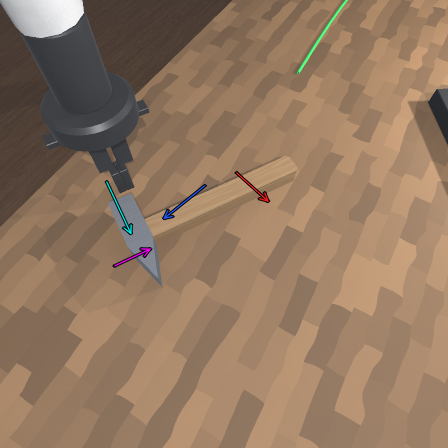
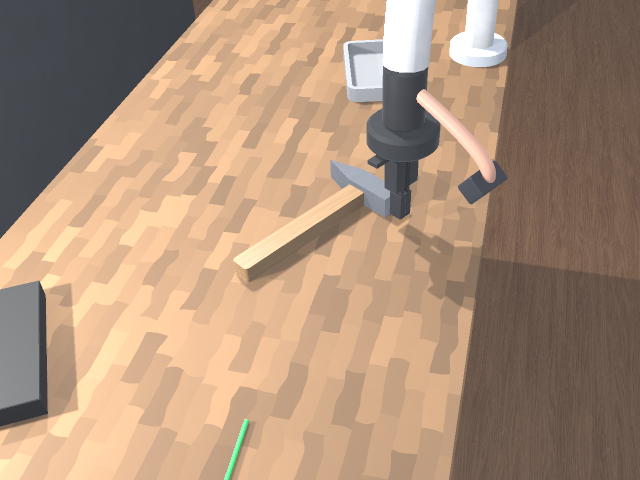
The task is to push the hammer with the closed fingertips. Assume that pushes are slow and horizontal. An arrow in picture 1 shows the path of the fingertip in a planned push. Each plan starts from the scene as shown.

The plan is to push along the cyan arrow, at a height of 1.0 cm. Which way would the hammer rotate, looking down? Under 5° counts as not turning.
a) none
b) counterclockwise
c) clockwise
b

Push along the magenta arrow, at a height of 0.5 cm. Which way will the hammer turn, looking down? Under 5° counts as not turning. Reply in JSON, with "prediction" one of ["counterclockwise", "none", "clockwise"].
{"prediction": "counterclockwise"}
